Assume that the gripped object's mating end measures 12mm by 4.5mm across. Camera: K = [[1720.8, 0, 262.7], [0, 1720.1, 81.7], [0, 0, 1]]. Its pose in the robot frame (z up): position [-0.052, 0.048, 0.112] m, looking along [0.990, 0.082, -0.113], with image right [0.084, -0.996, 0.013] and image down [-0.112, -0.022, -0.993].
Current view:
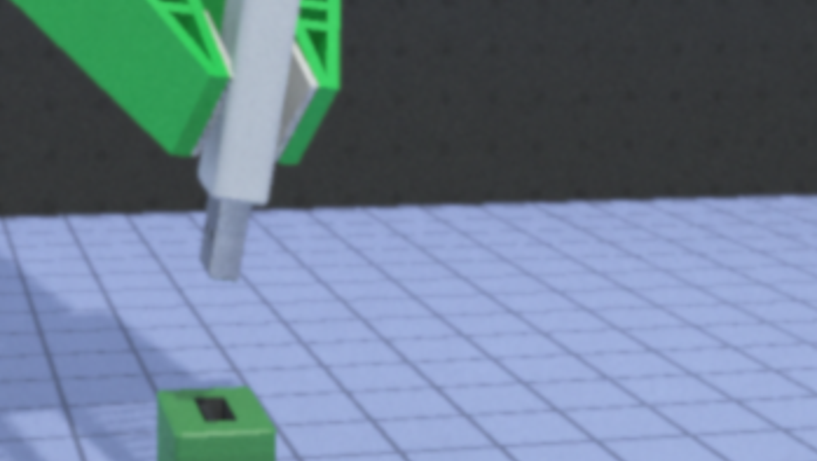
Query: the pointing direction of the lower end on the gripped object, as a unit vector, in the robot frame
[-0.03, 0.15, -0.99]
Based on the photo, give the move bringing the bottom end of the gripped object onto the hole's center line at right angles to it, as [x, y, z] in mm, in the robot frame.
[1.6, 0.5, 0.0]
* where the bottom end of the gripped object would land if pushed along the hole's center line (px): (216, 412)
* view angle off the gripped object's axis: 78°
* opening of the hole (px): (214, 408)
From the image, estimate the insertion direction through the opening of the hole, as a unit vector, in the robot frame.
[0.00, 0.00, -1.00]
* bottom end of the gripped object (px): (218, 271)
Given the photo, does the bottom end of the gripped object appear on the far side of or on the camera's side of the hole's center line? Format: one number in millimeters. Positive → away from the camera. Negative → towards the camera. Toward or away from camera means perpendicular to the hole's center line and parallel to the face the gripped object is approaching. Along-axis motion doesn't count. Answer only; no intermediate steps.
-1.7
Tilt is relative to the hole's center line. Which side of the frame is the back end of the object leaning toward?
Right
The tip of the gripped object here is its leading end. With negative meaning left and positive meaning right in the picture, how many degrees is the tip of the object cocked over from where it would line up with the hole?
-8°
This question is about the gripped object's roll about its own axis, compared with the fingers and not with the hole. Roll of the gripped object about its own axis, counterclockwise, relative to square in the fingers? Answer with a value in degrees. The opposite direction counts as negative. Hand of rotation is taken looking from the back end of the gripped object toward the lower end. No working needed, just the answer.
-20
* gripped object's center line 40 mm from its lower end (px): (261, 2)
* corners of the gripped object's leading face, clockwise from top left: (198, 260), (227, 263), (239, 282), (208, 278)
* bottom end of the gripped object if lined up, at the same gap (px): (216, 268)
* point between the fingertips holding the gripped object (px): (255, 121)
